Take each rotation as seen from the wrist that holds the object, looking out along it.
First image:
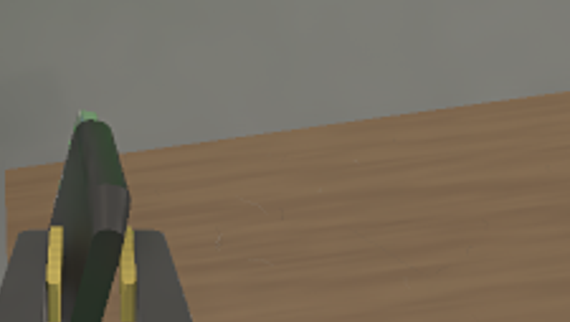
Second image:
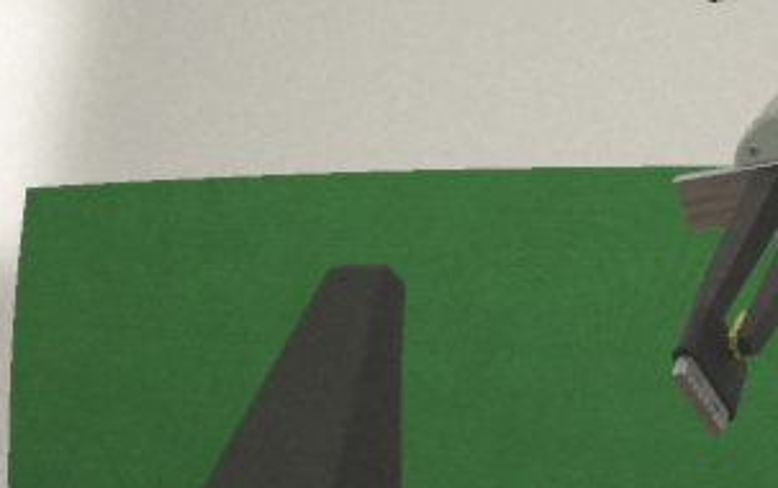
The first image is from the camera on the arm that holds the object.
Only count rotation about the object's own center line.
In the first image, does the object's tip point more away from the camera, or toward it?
away
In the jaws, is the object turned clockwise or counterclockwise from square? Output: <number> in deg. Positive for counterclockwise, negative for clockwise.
-13.8
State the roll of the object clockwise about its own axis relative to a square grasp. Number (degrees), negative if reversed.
13.8
